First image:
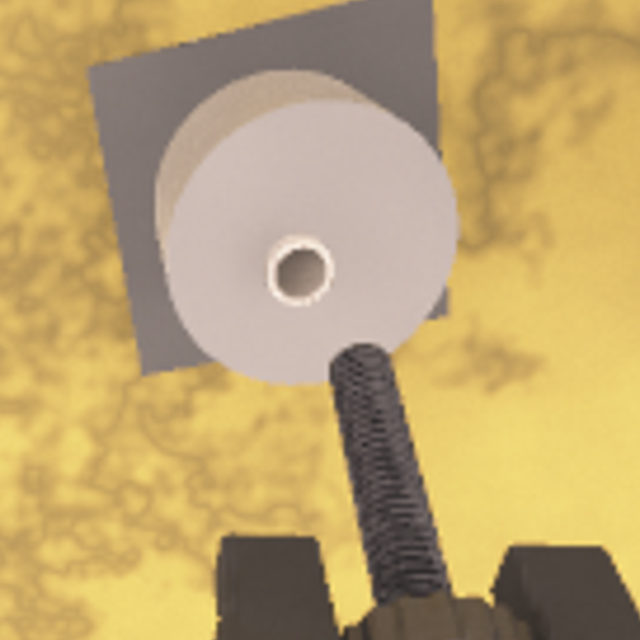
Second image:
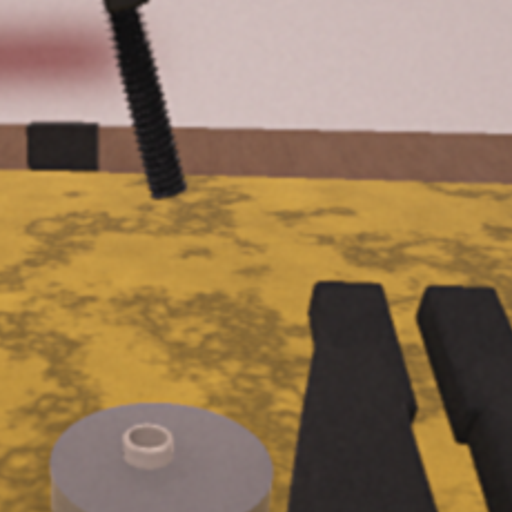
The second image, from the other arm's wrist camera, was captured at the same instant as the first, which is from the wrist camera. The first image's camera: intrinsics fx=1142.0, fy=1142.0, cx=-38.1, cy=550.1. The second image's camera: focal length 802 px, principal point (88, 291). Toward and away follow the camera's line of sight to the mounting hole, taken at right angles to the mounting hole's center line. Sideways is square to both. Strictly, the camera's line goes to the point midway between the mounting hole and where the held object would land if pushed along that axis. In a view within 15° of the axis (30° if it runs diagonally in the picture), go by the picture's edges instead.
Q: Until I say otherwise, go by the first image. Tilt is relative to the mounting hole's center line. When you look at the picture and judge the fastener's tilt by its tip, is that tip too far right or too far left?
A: The tip is too far right.
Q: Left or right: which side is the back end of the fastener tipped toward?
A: Left
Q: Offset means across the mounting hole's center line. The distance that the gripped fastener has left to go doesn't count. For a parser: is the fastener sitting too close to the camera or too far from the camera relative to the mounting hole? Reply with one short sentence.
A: It is too close to the camera.
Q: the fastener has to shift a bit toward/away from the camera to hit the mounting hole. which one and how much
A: away, 3.5 mm
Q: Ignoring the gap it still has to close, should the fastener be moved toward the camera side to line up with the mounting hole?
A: No
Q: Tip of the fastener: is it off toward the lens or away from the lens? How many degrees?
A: Toward the lens, 12.0°
